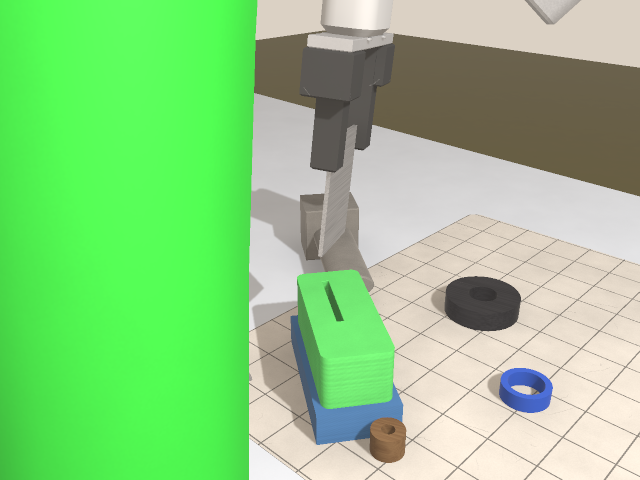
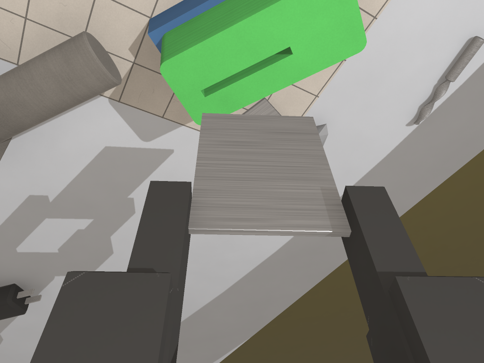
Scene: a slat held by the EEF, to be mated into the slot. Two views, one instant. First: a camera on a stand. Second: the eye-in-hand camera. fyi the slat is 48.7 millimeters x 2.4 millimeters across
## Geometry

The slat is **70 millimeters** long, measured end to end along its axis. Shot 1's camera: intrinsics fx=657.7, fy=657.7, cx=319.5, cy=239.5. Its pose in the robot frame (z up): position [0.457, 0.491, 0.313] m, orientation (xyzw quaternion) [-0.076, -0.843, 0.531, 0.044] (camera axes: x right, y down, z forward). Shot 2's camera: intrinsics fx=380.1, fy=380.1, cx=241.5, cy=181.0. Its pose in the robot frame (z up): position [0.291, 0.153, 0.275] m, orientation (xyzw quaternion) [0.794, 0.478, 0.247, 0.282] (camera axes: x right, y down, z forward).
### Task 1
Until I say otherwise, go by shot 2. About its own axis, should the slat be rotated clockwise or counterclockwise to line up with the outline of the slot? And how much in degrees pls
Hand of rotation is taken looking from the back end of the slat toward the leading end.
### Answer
28° counterclockwise
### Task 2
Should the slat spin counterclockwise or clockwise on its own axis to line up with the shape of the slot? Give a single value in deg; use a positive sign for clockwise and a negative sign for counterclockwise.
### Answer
-28
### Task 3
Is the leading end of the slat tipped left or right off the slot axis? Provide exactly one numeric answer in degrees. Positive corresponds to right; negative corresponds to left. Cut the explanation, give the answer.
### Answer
5
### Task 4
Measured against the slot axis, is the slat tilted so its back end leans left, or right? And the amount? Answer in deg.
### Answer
5° left
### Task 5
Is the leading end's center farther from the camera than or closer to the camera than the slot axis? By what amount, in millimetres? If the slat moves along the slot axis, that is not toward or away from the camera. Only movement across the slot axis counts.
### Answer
0 mm
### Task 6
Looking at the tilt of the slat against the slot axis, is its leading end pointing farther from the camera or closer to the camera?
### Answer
Farther
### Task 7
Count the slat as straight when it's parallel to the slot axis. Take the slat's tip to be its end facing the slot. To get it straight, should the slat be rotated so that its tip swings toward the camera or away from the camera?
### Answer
Toward the camera
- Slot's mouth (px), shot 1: [332, 300]
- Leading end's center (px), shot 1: [332, 243]
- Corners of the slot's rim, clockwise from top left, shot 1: [321, 281], [328, 280], [343, 320], [336, 321]
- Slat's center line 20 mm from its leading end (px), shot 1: [335, 212]
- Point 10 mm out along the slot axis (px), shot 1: [332, 286]
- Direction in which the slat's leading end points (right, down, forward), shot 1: [-0.09, 0.93, 0.36]
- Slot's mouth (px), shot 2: [245, 73]
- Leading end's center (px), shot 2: [257, 117]
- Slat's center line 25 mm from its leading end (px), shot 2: [261, 149]
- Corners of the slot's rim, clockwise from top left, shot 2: [200, 91], [289, 46], [292, 54], [204, 97]
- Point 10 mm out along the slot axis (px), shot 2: [248, 82]
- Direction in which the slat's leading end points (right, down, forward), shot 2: [-0.02, -0.63, 0.78]
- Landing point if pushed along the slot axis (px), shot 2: [245, 73]
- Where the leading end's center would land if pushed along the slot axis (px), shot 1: [332, 300]
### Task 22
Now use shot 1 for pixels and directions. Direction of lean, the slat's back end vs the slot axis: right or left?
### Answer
Right
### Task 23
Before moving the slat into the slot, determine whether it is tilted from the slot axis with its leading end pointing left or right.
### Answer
Left
